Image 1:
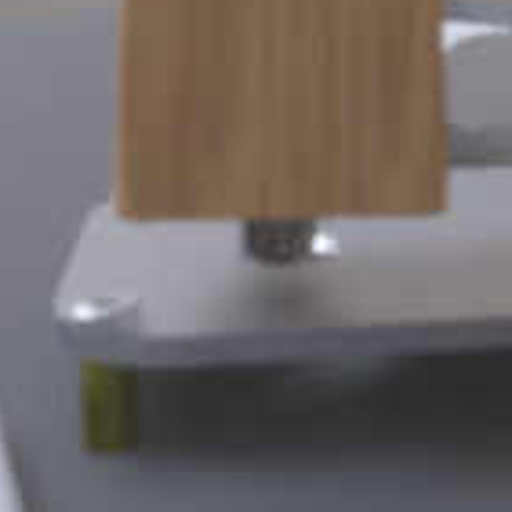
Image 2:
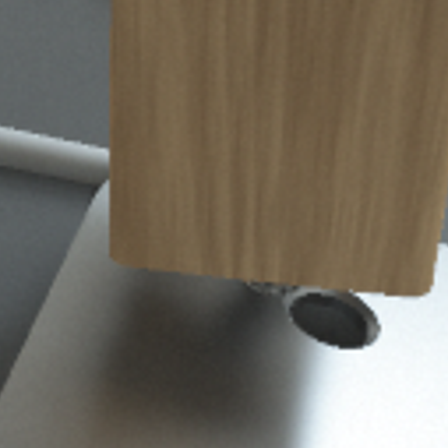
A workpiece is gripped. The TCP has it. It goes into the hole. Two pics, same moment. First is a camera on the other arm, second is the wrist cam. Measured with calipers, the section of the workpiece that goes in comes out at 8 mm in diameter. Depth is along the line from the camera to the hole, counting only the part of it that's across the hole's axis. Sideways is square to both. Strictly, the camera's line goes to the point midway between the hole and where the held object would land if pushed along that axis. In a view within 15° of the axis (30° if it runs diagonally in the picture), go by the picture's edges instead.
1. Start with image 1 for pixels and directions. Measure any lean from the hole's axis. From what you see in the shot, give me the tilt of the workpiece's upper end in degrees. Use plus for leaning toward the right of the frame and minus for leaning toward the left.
3°
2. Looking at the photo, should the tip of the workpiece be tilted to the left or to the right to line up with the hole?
To the right.
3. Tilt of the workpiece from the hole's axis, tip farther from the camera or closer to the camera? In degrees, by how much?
farther, 15°
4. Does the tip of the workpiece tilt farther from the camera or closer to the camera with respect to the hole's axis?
farther
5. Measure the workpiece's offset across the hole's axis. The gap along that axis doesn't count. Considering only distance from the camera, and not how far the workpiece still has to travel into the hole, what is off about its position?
It is too close to the camera
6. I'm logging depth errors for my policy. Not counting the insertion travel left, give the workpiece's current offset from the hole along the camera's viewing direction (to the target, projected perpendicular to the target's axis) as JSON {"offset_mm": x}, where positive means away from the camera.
{"offset_mm": -7.6}
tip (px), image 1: (277, 249)
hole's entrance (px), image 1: (286, 249)
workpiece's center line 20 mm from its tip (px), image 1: (279, 58)
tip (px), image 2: (275, 275)
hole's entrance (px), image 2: (332, 314)
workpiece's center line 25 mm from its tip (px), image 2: (292, 62)
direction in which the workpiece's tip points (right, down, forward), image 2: [0.01, 0.73, 0.68]
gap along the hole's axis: 1.9 mm
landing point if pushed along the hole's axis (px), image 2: (269, 288)
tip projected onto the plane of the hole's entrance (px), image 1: (278, 268)
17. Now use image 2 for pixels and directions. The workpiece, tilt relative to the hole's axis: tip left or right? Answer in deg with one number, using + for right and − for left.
+14
